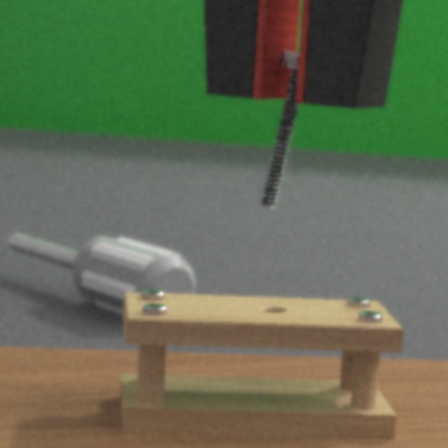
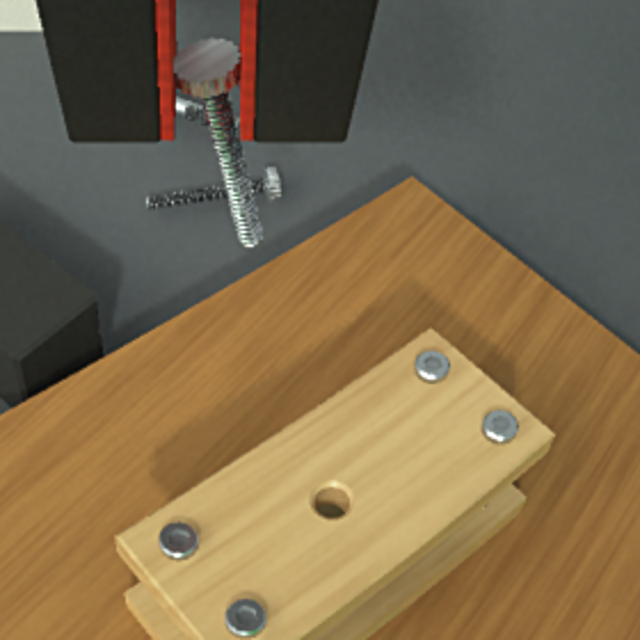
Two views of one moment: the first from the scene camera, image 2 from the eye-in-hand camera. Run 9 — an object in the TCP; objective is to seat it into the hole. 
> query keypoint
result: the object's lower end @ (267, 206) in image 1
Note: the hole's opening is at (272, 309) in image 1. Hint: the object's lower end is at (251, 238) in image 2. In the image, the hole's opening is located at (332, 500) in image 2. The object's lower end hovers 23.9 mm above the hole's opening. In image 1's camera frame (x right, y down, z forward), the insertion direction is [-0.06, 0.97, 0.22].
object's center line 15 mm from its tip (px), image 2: (227, 145)
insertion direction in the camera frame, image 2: [0.00, 0.77, 0.63]
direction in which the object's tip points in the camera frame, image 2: [0.19, 0.76, 0.62]
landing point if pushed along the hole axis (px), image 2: (246, 358)
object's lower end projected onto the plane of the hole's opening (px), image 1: (259, 337)
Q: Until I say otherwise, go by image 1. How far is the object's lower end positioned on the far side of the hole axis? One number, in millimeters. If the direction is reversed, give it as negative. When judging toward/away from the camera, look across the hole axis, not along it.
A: -24.1
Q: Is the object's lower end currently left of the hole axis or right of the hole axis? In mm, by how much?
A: 2.3 mm left
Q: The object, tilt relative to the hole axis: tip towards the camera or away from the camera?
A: away
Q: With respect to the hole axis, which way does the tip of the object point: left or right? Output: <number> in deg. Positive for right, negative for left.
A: -9
